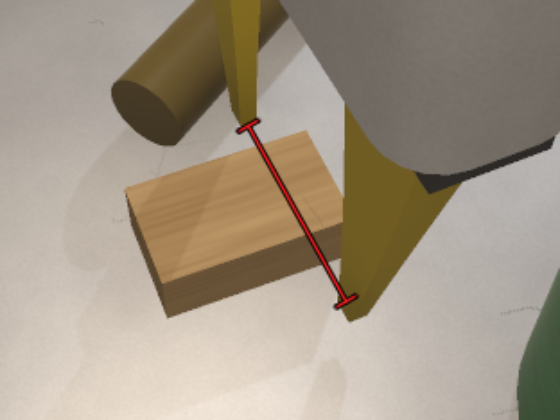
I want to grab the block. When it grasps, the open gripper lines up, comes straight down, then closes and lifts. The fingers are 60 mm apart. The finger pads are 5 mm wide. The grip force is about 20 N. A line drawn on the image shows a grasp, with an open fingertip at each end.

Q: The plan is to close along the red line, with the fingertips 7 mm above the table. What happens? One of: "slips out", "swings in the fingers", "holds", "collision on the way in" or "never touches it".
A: holds
